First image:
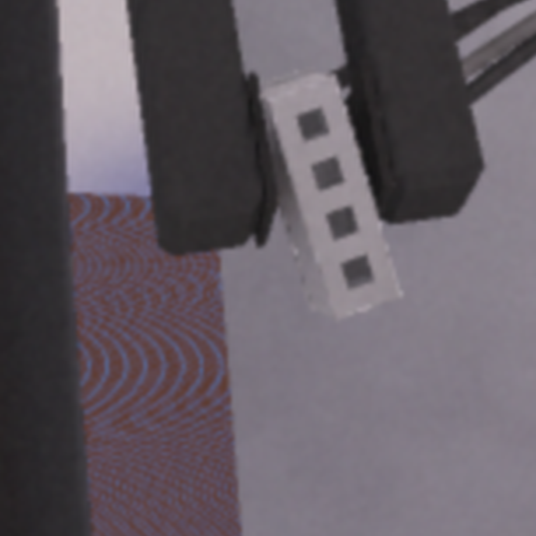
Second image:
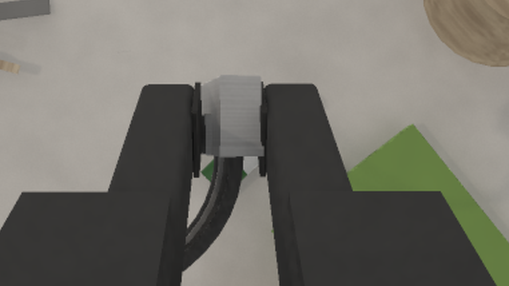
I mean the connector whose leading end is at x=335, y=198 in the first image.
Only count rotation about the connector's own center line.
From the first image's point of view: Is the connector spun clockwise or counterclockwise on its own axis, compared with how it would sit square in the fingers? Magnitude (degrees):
counterclockwise, 11.4°
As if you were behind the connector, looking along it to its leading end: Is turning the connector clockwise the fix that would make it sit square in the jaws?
no
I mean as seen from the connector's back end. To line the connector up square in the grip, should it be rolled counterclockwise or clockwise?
counterclockwise
